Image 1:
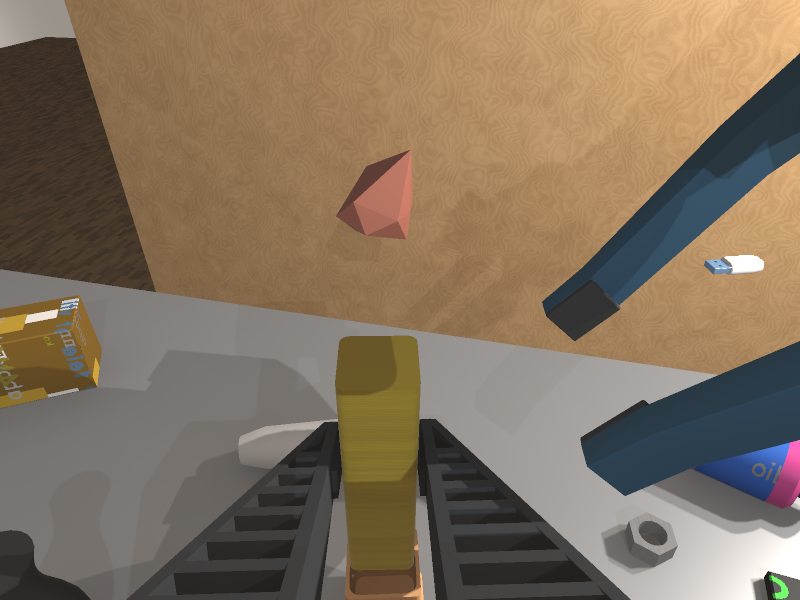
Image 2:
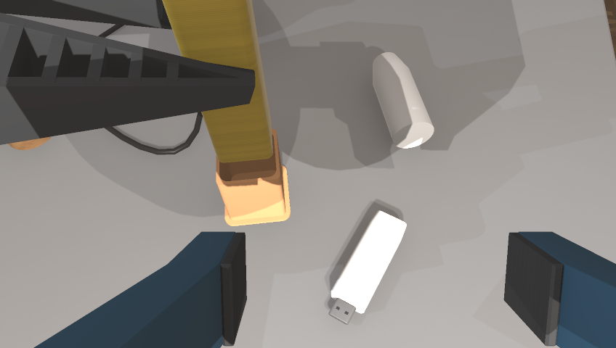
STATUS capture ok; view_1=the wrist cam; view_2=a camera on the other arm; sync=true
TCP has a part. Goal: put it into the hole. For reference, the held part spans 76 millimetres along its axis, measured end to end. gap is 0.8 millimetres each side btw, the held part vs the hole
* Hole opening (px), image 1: (382, 561)
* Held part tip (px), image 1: (381, 539)
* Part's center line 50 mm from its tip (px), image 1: (379, 433)
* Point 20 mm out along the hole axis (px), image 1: (380, 525)
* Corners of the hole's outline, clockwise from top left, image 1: (351, 532), (413, 530), (417, 592), (348, 595)
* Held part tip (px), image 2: (244, 138)
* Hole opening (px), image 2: (247, 155)
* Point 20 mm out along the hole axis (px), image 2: (239, 123)
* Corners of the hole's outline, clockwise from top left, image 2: (219, 136), (273, 130), (276, 176), (219, 182)
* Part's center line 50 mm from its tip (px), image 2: (219, 35)
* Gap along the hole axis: 11.4 mm
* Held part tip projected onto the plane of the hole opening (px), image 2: (249, 155)
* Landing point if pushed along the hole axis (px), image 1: (382, 559)
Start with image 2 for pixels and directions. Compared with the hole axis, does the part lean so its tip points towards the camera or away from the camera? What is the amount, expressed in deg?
Away, 1°
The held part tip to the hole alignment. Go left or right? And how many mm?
Left, 0.7 mm
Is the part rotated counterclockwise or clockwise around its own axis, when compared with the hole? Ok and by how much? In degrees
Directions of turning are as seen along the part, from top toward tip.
Clockwise, 1°
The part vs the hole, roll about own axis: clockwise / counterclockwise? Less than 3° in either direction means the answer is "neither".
neither
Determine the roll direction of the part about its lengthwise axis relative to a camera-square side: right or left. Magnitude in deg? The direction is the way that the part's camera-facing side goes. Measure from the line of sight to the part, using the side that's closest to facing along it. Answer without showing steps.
Left, 10°
